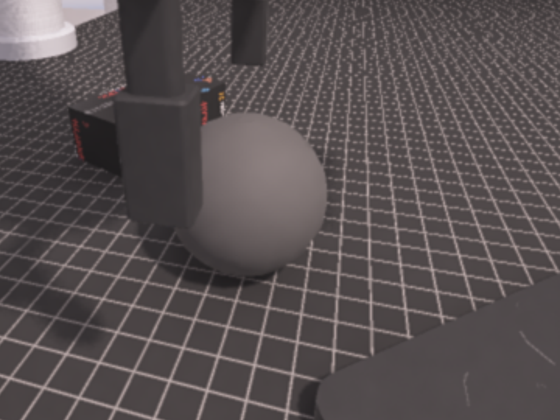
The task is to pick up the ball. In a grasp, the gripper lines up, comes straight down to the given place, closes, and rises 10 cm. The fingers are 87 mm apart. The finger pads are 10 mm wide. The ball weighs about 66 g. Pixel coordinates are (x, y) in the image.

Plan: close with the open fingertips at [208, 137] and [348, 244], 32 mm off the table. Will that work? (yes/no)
yes
